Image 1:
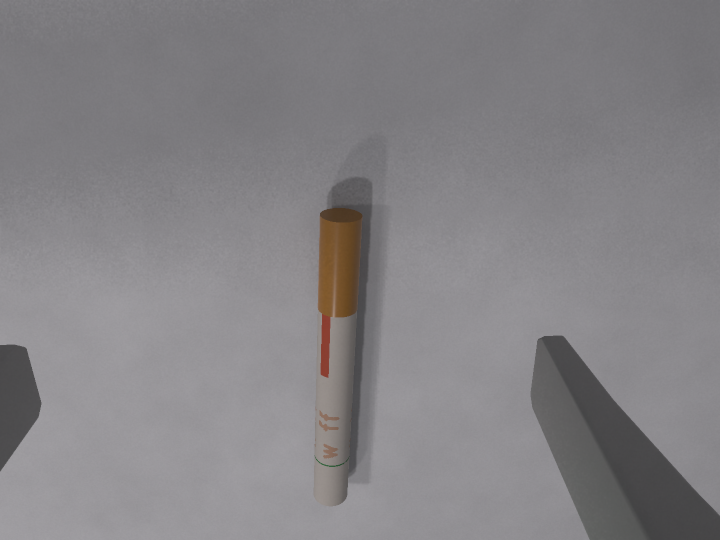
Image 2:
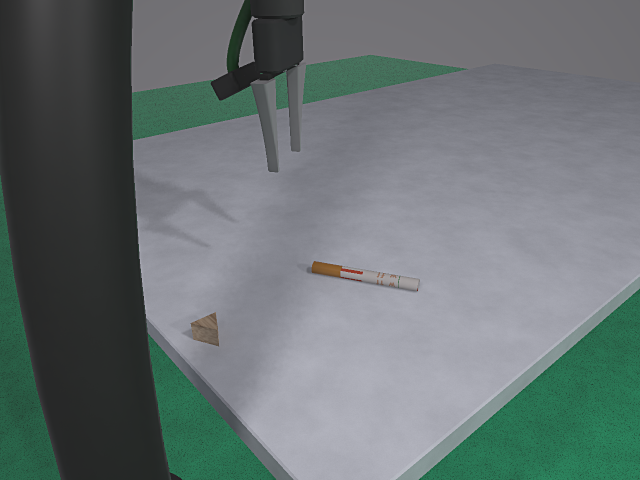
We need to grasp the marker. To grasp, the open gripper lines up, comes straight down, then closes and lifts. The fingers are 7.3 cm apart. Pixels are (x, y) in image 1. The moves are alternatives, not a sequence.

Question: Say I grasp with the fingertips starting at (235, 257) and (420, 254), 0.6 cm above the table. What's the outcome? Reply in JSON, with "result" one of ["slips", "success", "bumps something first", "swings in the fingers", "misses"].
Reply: {"result": "success"}

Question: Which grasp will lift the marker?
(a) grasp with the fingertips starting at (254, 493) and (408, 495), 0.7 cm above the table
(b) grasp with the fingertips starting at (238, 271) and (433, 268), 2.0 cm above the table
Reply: (a)

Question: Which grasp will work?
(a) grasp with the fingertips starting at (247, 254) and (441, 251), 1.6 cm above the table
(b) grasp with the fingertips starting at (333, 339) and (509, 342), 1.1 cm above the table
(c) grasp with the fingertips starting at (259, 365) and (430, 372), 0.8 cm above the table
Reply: (c)
